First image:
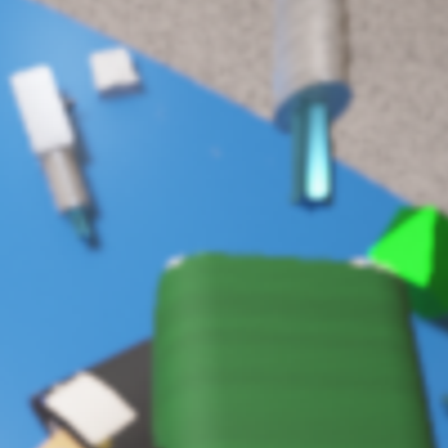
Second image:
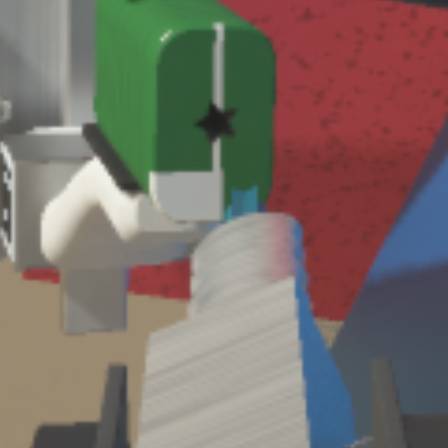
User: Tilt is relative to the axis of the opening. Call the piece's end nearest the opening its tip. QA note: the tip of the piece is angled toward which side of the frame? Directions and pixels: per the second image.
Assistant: Right

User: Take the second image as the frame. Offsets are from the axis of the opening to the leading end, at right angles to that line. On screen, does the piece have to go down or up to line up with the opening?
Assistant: Up

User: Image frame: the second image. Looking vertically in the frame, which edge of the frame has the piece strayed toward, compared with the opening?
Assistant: The bottom edge

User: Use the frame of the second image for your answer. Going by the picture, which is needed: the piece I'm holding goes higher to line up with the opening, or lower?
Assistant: higher

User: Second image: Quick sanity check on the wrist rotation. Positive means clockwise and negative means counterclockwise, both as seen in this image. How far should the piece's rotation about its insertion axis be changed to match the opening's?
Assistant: 25.8°

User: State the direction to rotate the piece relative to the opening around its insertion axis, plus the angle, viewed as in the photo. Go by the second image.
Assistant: clockwise, 25.8°

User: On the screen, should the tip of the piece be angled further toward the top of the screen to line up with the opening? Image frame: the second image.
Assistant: No
